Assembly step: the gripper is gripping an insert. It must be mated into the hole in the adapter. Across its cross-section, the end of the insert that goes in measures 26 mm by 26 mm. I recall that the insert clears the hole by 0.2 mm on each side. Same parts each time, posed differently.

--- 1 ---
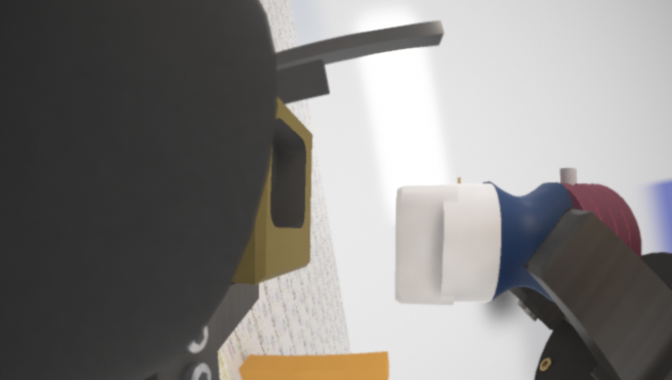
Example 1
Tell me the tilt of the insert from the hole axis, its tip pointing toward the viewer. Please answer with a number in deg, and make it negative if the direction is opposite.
-5
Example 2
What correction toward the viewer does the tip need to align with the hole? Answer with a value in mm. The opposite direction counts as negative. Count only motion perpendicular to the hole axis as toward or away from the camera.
-1
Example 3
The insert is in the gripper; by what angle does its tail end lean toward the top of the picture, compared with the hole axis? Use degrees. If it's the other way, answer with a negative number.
0
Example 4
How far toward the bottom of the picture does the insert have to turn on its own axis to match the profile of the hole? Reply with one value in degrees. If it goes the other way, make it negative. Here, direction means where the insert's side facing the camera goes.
-7
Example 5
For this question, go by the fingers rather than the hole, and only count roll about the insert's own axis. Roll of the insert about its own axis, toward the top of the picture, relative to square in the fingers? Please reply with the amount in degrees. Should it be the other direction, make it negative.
0
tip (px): (400, 239)
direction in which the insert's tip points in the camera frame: [-0.95, 0.00, 0.32]

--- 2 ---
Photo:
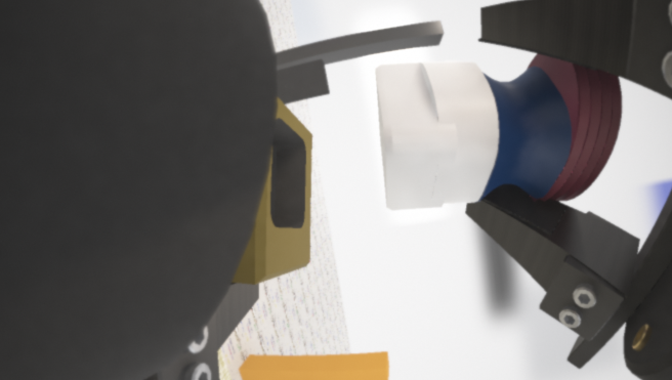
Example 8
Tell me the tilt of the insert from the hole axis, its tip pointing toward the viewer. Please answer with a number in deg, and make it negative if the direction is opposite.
5
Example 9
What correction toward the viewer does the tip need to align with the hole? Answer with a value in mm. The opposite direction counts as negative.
-8
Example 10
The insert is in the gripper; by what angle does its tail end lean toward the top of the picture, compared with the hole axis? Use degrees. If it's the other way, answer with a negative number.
3
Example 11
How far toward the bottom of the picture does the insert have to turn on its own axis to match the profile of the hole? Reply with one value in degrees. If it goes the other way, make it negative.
27
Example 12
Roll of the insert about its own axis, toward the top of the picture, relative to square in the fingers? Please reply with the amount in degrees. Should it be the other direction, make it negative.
-21
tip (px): (381, 138)
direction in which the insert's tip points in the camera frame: [-0.98, 0.06, 0.17]

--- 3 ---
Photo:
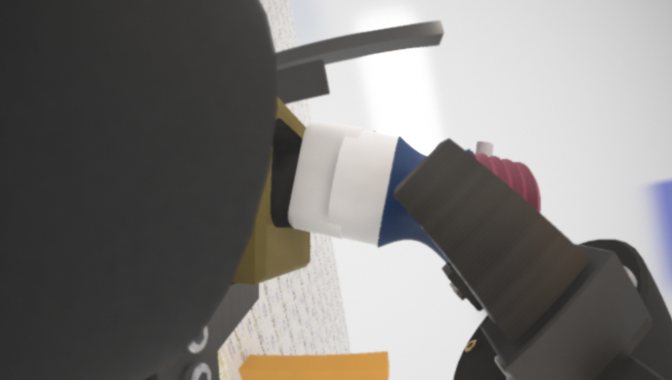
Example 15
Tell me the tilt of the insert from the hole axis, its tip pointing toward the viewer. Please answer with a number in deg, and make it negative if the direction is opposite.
-2
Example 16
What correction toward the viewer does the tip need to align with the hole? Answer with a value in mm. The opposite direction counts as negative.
2
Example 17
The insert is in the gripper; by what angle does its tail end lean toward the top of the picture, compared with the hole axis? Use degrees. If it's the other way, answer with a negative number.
-11
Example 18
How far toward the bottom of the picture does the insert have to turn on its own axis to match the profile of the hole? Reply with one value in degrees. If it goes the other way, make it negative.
-4
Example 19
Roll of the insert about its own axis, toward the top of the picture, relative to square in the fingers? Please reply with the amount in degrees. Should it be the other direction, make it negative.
0
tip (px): (311, 177)
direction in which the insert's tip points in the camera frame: [-0.95, -0.20, 0.24]

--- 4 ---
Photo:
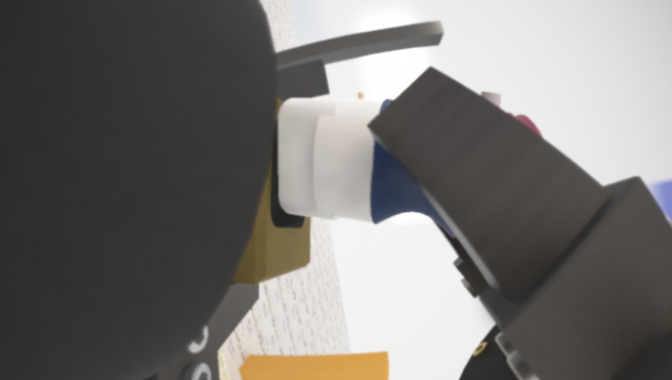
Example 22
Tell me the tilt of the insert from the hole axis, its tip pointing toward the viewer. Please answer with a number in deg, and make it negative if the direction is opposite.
-8
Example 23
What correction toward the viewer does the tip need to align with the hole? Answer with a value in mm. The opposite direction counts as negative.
-3
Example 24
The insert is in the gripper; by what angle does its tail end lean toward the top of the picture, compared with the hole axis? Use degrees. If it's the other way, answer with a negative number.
-7
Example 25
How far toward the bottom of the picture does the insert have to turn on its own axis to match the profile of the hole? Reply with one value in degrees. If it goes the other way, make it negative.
-22
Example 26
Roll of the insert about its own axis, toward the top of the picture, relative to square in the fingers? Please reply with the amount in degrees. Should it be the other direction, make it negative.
-22
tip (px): (302, 151)
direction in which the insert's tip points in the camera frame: [-0.93, -0.15, 0.33]

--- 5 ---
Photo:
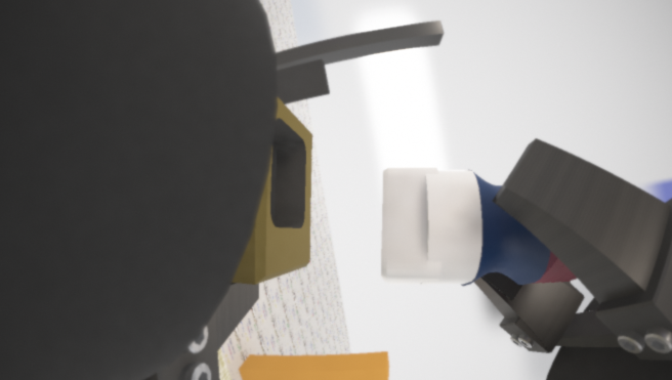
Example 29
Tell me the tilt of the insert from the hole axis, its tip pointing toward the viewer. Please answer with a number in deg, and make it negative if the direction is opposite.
0
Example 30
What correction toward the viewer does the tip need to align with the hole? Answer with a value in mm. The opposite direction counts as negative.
2
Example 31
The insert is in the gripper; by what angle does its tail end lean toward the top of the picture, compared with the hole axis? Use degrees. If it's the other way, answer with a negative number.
0
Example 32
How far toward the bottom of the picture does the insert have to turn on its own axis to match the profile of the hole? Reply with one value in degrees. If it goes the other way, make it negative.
13
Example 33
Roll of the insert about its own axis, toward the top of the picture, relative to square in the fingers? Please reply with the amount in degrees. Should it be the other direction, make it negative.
-4
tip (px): (384, 229)
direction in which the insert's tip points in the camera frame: [-0.97, 0.00, 0.23]

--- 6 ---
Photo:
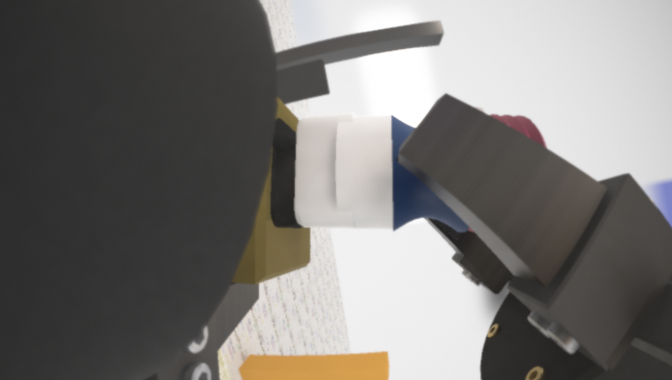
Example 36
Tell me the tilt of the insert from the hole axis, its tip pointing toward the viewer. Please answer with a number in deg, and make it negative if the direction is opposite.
0
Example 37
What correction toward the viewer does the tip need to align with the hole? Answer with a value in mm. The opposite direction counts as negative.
0
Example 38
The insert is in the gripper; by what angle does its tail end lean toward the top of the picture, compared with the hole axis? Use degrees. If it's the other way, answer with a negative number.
0
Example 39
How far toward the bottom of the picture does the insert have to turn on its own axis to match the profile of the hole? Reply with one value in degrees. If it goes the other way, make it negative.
0
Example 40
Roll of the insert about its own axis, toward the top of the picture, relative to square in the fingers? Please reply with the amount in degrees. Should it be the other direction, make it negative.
0
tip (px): (310, 176)
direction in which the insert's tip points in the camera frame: [-0.97, 0.00, 0.23]

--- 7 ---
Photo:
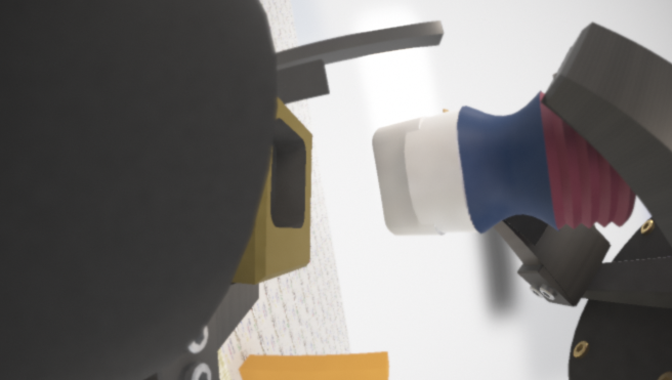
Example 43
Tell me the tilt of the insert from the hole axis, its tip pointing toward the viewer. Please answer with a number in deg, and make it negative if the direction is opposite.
-32
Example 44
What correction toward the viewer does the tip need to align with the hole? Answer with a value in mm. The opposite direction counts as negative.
4
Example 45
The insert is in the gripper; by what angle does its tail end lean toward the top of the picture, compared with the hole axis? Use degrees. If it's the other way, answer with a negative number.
7
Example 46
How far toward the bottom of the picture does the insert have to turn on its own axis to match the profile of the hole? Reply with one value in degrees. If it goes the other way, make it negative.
-13
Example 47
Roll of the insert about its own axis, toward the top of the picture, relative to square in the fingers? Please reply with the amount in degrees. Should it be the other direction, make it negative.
-21
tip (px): (405, 178)
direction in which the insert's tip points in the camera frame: [-0.70, 0.05, 0.71]

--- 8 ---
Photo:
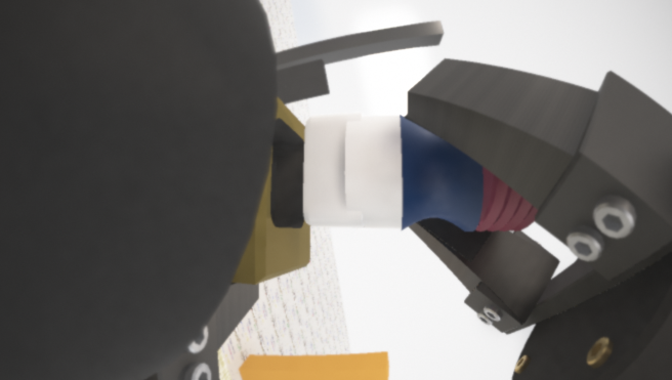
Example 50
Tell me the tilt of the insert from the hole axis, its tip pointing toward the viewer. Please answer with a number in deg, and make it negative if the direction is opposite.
0
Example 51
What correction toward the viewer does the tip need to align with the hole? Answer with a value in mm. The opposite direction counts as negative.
0
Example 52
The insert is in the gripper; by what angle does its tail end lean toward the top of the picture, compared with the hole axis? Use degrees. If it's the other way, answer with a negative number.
0
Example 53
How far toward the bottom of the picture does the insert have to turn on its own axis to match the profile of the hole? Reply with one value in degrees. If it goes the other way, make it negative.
0
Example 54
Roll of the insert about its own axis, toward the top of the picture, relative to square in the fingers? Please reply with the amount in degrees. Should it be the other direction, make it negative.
-25
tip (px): (318, 176)
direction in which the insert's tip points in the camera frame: [-0.97, 0.00, 0.23]
